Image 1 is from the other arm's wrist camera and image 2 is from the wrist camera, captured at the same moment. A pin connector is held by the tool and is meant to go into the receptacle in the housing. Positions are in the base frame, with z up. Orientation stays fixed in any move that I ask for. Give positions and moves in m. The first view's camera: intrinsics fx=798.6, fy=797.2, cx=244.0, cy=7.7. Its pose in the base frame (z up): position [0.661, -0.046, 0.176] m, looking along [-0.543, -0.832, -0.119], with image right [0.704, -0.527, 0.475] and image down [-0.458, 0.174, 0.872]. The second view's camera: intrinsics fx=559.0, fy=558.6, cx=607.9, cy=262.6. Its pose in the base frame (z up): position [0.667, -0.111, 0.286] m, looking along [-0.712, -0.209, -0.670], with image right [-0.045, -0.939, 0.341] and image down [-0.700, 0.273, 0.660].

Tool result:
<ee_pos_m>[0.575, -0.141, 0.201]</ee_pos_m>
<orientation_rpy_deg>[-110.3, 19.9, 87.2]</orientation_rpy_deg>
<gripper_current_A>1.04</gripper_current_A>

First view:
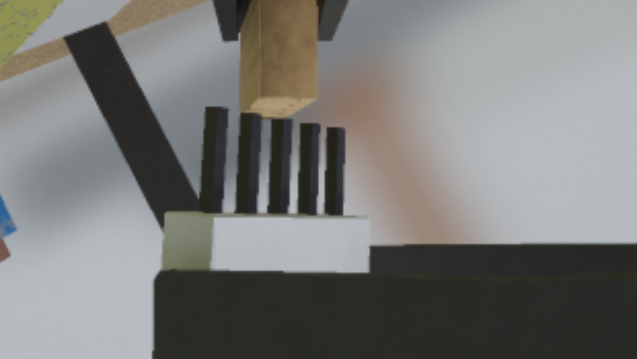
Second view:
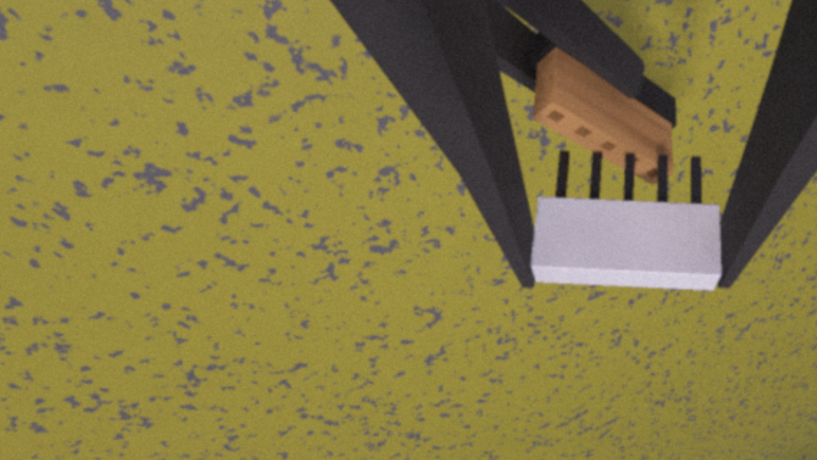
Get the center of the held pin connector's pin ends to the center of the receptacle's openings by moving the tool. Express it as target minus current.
[0.003, 0.005, -0.002]
